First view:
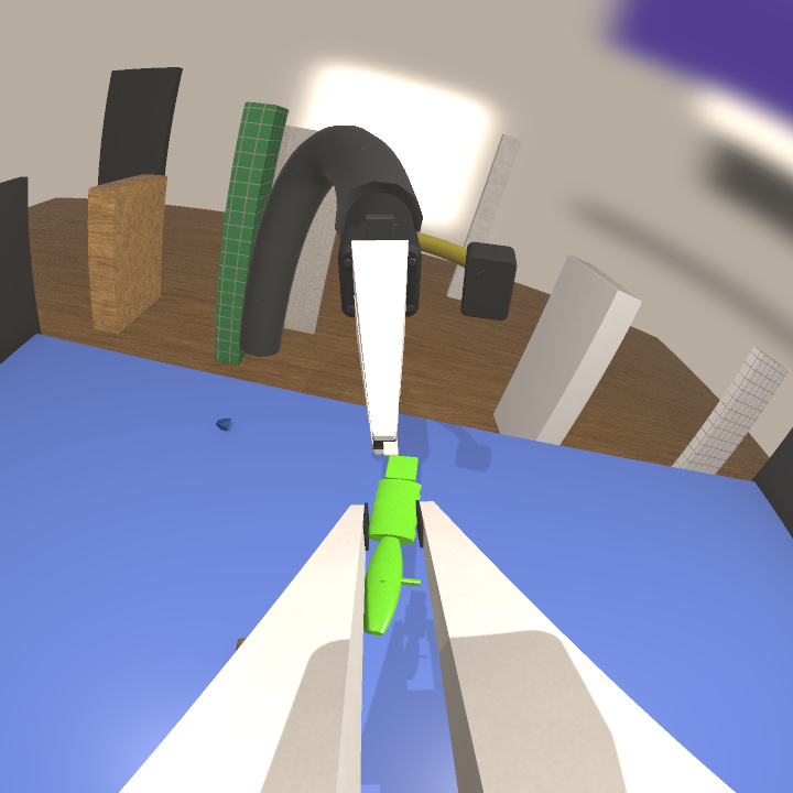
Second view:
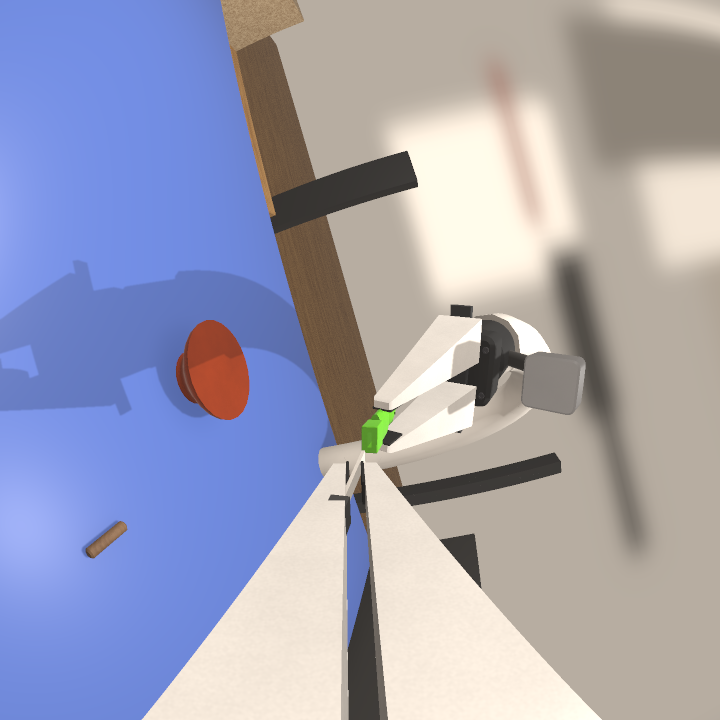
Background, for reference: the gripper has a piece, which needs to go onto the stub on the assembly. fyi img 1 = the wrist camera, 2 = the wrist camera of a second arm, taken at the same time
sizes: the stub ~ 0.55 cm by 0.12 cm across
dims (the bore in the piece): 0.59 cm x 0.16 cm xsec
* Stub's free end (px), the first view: (391, 454)
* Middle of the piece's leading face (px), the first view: (403, 461)
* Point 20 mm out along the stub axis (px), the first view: (393, 493)
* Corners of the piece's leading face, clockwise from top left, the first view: (389, 454), (418, 456), (417, 469), (389, 466)
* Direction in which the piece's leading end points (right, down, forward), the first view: [0.12, -0.54, 0.83]
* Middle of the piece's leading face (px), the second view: (369, 440)
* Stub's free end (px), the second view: (363, 456)
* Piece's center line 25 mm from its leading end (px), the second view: (380, 425)
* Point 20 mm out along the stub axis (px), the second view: (372, 434)
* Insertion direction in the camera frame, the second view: [-0.21, 0.22, -0.95]
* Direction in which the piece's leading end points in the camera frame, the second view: [-0.22, 0.05, -0.97]
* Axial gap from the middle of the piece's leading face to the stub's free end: 5.4 mm
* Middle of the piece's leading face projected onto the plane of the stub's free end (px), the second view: (366, 446)
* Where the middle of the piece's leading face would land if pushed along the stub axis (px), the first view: (402, 452)

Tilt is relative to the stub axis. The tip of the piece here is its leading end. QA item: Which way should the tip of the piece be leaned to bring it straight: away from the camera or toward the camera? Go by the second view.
The tip should be leaned 9° away from the camera.

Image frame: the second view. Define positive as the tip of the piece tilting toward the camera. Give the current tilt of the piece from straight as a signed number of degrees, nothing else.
9

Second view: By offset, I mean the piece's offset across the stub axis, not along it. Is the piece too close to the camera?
Yes.

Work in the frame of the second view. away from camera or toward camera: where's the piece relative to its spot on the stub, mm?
toward camera, 4.6 mm

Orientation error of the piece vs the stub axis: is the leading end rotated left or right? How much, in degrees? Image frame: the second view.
4° left

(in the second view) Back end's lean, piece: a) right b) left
a

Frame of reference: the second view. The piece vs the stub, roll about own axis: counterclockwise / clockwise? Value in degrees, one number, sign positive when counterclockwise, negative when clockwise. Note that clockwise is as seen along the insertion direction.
0

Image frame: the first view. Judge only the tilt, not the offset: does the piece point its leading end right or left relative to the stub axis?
Right
